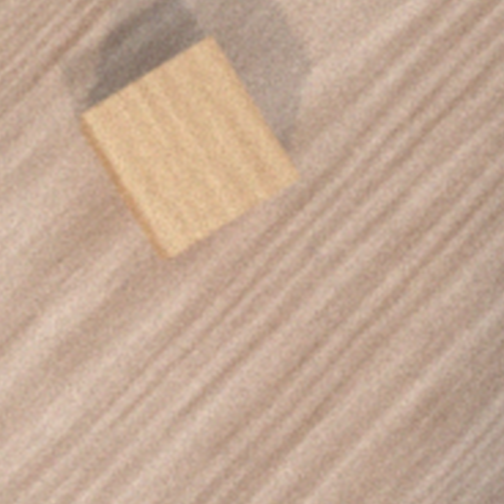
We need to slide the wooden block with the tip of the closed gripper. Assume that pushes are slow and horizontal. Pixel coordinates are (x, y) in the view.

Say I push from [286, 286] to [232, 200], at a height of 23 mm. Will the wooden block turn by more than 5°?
No.
